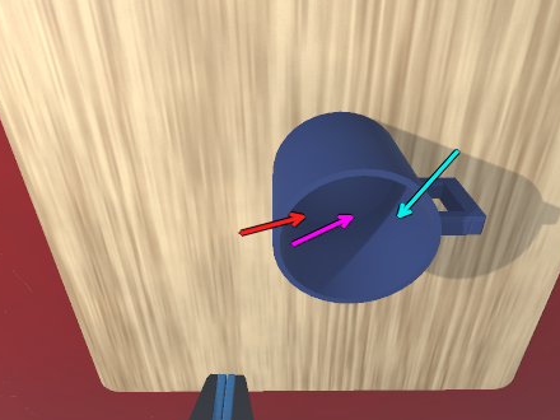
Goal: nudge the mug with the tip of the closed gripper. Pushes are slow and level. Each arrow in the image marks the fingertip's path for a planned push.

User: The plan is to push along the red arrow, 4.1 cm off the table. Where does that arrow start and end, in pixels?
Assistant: From (241, 232) to (302, 216)

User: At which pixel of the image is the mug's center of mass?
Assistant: (352, 196)

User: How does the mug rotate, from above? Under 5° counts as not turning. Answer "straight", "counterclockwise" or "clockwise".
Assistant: straight
